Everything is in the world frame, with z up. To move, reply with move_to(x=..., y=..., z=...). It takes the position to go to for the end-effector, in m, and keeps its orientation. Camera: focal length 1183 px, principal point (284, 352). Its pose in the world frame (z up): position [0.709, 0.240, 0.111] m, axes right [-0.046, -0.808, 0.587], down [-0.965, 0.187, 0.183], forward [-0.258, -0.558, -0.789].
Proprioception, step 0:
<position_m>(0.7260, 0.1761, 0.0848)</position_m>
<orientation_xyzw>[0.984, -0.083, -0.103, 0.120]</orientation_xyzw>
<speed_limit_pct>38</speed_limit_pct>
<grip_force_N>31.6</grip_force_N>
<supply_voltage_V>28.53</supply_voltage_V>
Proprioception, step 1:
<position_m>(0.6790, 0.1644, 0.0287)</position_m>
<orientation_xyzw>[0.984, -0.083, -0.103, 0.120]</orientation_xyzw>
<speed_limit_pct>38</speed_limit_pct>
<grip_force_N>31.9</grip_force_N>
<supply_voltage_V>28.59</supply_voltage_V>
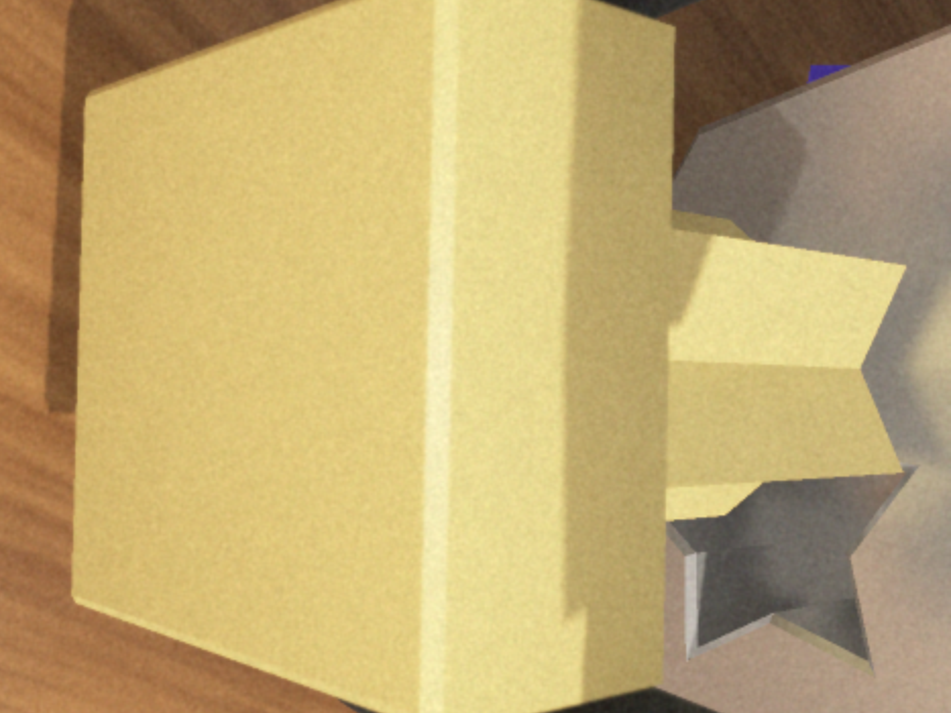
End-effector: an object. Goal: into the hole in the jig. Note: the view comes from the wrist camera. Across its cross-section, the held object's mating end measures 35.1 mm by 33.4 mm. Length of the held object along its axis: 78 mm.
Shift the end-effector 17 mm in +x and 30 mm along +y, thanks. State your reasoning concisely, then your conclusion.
Now at (0.6790, 0.1644, 0.0287)
Move by (0.0170, 0.0300, 0.0000)
x: 0.6790 + 0.0170 = 0.6960
y: 0.1644 + 0.0300 = 0.1944
z: 0.0287 + 0.0000 = 0.0287
Answer: move_to(x=0.6960, y=0.1944, z=0.0287)
